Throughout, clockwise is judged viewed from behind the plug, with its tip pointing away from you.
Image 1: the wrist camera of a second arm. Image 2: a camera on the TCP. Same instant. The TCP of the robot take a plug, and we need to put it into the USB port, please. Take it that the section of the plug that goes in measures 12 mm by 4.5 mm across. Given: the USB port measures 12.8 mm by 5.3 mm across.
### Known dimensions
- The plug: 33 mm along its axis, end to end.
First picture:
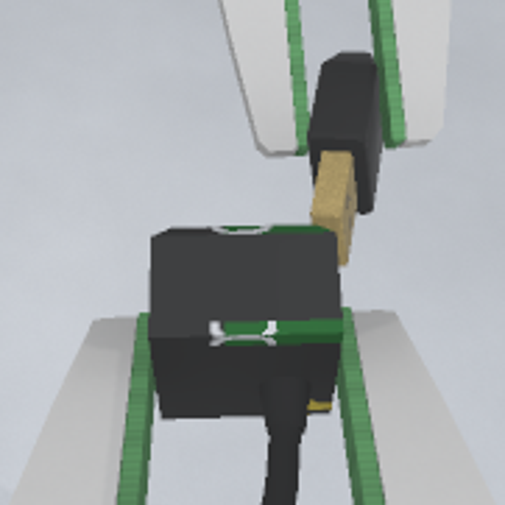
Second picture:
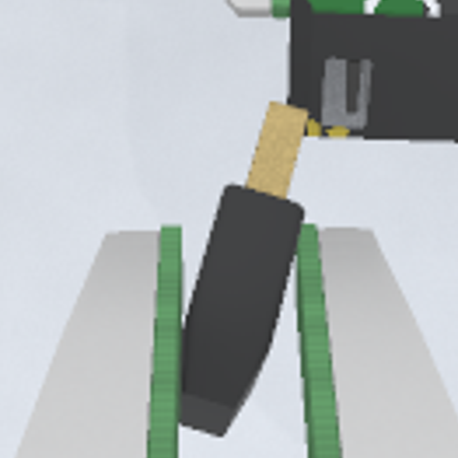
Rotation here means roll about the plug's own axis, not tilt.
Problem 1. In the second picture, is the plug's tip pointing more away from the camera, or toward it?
Away
